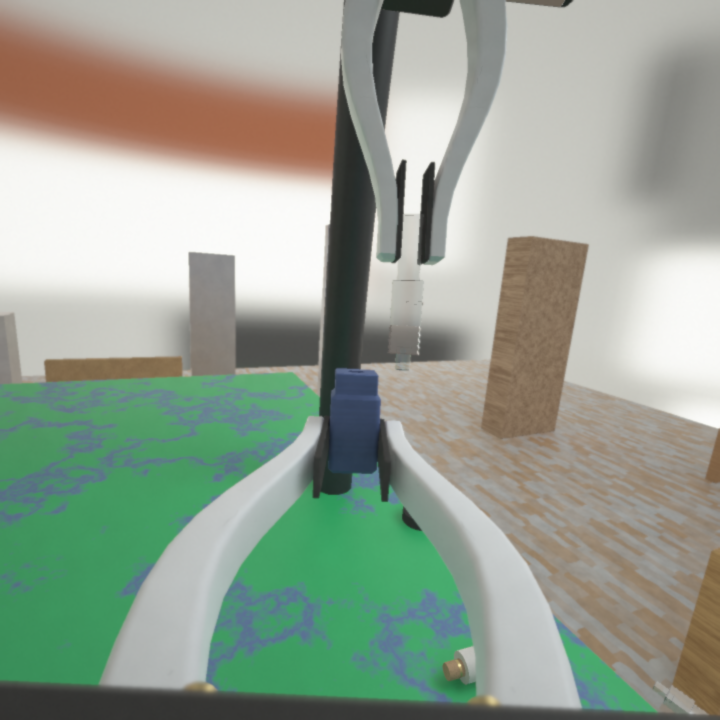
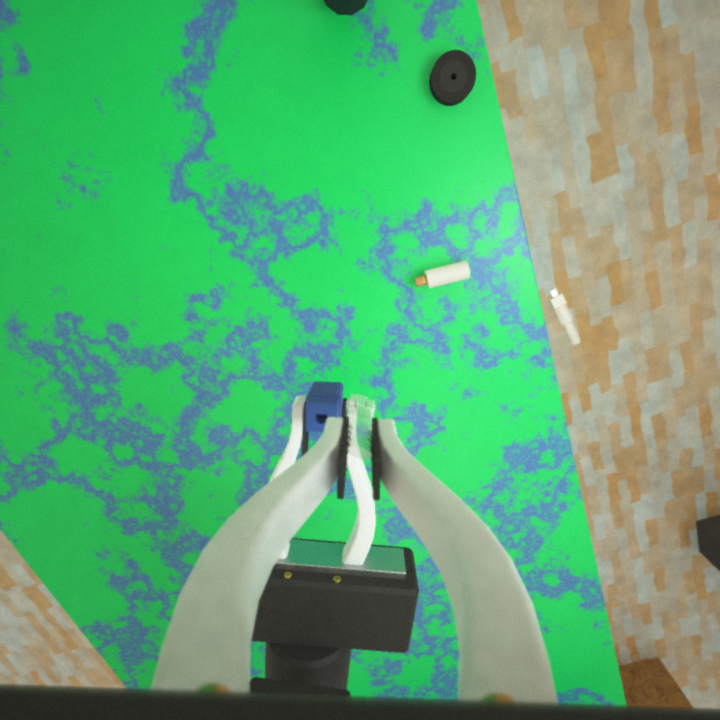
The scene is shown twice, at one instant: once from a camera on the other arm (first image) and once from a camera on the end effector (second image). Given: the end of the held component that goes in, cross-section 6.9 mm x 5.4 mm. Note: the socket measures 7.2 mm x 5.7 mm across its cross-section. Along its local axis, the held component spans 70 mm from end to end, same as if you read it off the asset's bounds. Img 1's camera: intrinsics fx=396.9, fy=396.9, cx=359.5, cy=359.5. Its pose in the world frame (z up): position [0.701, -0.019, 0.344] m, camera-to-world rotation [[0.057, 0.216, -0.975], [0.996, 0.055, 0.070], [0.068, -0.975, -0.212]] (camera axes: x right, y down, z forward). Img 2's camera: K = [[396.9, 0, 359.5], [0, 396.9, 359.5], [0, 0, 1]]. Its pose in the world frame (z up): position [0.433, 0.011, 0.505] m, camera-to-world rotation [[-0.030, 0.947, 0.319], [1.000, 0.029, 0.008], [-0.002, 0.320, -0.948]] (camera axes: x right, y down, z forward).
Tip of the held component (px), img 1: [402, 369]
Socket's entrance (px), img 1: [356, 371]
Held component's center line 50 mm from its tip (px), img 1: [409, 259]
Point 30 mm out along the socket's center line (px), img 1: [359, 300]
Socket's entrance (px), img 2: [321, 417]
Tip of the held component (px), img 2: [360, 398]
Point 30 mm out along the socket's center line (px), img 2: [314, 439]
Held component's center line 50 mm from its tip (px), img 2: [360, 433]
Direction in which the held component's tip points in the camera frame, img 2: [0.01, -0.21, 0.98]
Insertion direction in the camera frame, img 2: [0.01, -0.21, 0.98]
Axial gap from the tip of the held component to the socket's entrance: 0.2 mm
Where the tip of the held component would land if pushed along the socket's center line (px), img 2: [360, 398]
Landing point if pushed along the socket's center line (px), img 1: [402, 370]
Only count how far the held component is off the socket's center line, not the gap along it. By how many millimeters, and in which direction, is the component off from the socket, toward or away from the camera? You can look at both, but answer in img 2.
15.3 mm toward the camera
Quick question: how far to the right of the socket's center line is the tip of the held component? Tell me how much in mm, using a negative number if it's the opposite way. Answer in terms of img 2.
20.1
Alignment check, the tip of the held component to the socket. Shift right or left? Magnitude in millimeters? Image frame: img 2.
Left, 20.1 mm
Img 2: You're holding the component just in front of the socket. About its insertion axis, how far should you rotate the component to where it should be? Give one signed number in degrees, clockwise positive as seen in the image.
-16°
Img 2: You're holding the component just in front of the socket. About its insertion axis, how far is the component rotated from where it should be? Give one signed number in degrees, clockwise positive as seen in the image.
+16°
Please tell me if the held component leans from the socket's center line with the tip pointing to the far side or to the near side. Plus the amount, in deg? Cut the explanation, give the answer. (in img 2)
0°
